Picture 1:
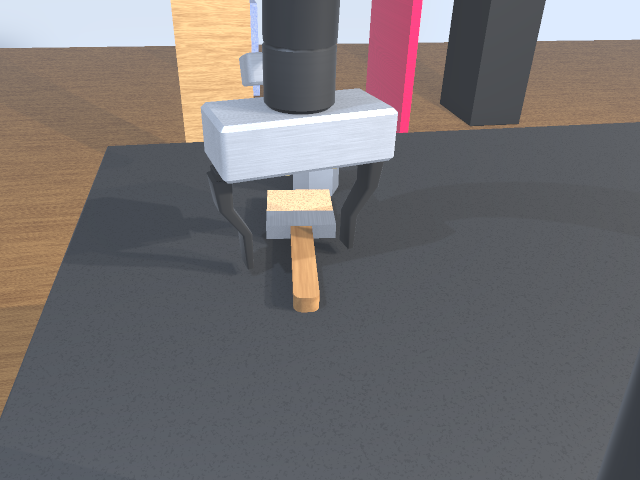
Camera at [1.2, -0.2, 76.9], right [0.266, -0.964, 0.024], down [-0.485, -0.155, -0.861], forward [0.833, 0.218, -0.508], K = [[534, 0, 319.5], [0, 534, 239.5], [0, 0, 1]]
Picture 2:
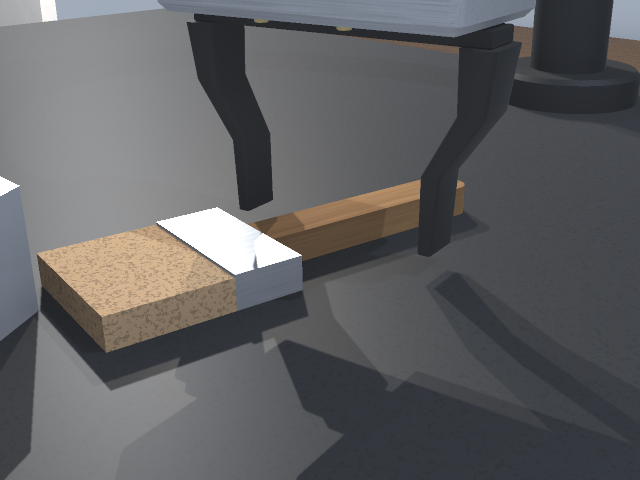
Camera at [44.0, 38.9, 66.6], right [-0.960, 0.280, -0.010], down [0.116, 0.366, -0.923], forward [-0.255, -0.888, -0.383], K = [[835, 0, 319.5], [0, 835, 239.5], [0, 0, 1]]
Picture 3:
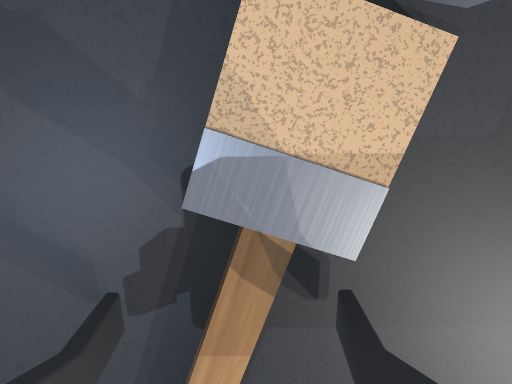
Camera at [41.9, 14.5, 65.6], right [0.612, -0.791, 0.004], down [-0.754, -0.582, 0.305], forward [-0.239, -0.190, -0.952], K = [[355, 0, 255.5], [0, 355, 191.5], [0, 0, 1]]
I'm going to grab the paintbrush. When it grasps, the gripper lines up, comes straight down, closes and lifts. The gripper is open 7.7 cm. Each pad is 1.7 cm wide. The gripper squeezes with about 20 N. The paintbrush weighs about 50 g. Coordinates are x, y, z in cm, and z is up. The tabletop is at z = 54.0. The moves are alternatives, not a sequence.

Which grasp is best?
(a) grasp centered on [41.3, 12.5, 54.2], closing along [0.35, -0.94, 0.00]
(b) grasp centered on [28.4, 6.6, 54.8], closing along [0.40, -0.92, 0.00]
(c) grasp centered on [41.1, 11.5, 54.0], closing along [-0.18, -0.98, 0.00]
(a)
